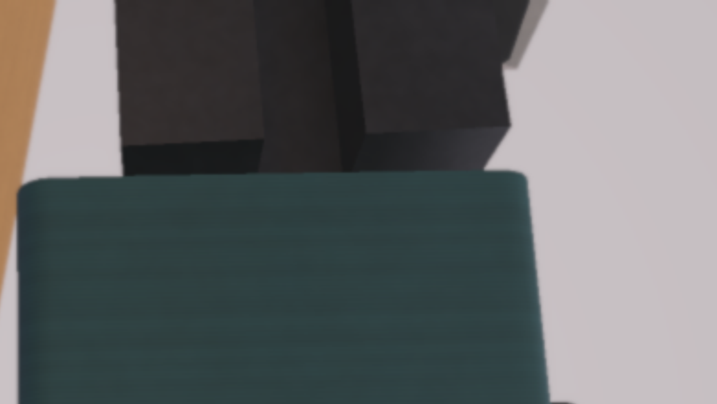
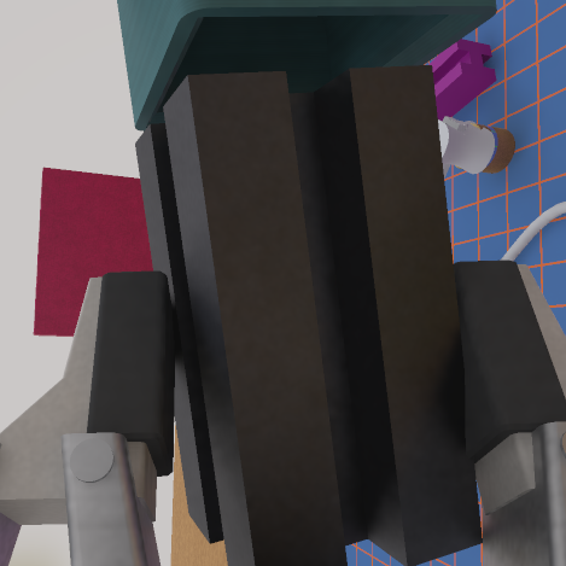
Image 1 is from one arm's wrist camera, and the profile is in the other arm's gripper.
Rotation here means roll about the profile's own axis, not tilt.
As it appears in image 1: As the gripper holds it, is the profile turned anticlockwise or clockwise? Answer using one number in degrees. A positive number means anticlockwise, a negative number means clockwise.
19
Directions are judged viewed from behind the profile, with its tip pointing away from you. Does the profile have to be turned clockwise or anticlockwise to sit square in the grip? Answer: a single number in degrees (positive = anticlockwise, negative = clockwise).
19
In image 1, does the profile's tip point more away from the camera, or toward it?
toward
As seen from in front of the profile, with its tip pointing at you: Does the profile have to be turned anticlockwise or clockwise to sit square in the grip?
clockwise
